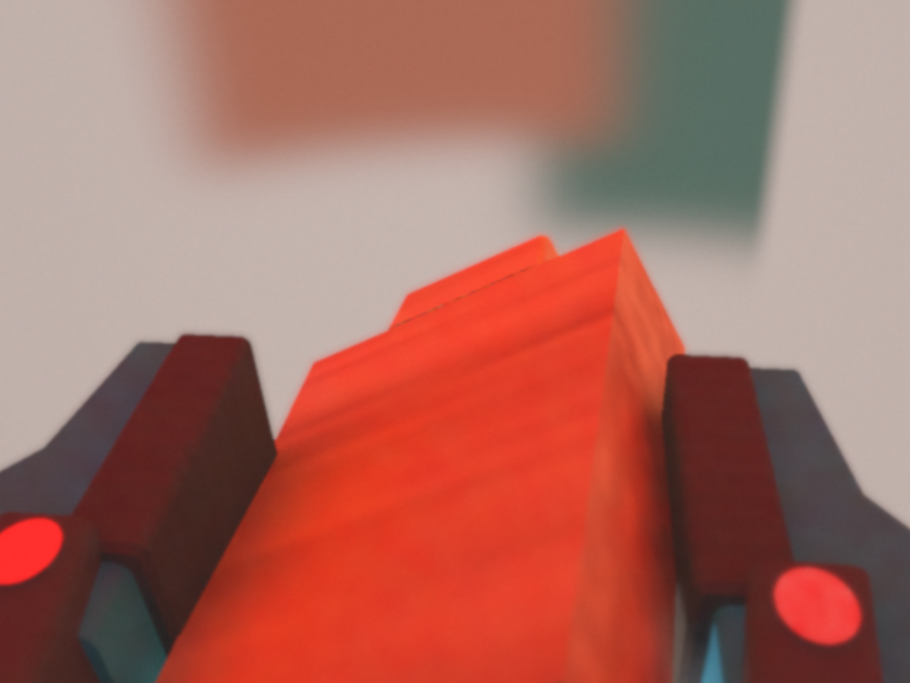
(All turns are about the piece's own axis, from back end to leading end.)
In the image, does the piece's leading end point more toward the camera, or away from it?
away
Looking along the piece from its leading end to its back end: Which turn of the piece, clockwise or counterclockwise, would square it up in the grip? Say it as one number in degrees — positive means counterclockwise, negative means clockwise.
28
